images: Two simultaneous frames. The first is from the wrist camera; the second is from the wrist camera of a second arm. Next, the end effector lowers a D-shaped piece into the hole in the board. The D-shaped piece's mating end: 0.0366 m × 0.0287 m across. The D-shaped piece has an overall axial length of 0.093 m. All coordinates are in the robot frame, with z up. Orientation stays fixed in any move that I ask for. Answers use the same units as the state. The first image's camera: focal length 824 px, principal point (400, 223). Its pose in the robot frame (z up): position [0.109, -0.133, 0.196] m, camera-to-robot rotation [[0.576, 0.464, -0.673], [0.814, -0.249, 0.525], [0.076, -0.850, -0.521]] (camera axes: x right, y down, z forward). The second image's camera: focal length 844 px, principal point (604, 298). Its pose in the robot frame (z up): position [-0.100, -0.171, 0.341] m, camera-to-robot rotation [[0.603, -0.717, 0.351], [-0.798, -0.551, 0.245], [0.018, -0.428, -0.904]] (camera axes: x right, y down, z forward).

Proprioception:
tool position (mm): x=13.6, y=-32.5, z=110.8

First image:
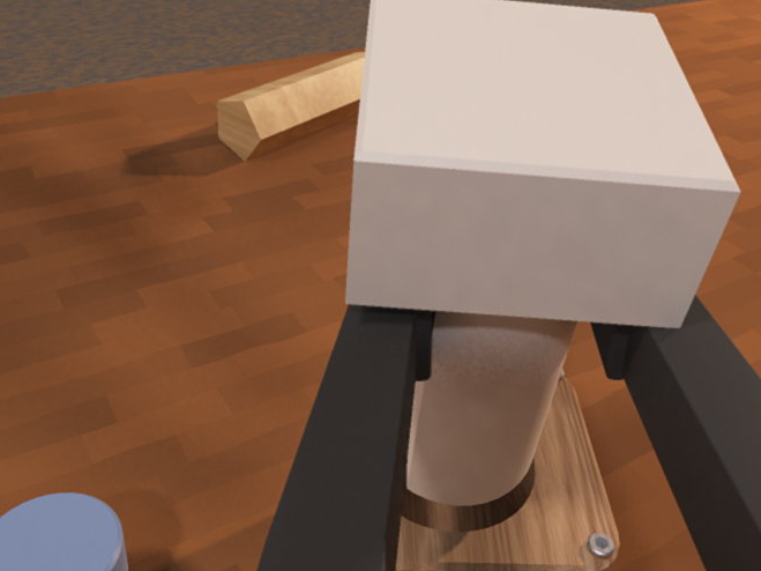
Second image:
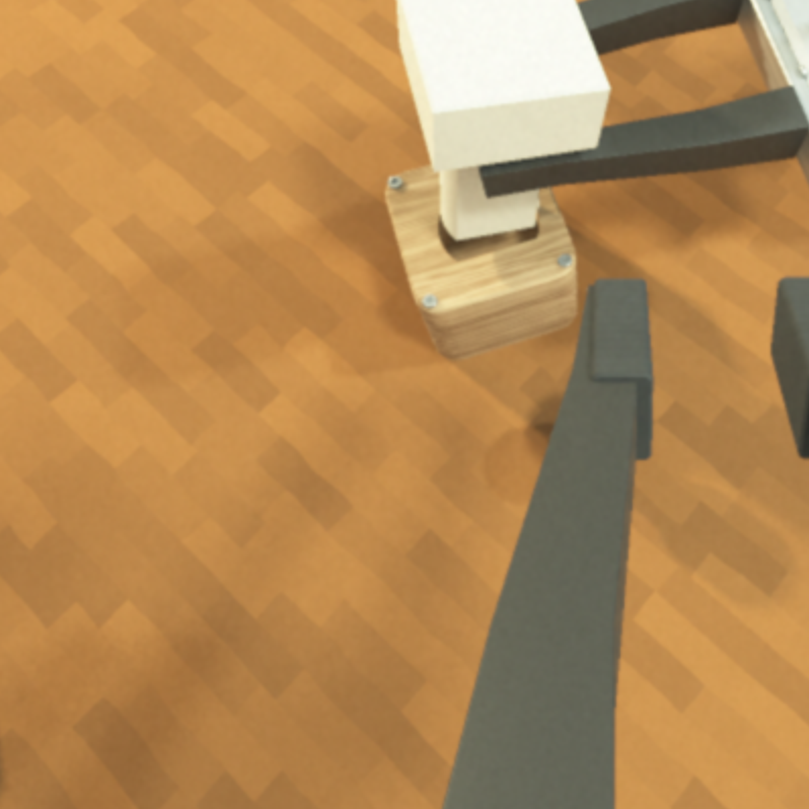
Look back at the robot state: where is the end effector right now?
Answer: x=13.6, y=-32.5, z=110.8
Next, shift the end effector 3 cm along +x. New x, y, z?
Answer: x=43.6, y=-32.5, z=110.8
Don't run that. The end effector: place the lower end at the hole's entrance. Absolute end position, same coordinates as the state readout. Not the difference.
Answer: x=12.6, y=-31.8, z=100.9
